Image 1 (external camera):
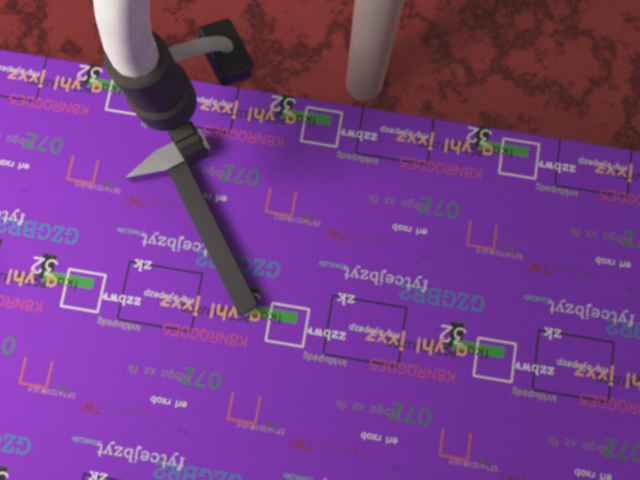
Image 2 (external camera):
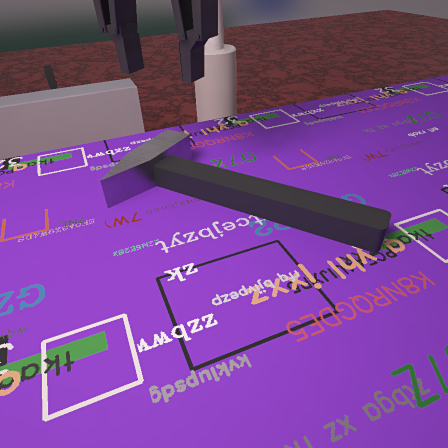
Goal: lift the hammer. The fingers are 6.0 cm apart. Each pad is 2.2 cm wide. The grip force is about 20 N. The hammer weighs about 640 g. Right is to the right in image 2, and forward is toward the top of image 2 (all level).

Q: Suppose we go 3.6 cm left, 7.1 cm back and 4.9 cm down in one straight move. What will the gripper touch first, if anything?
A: Nothing
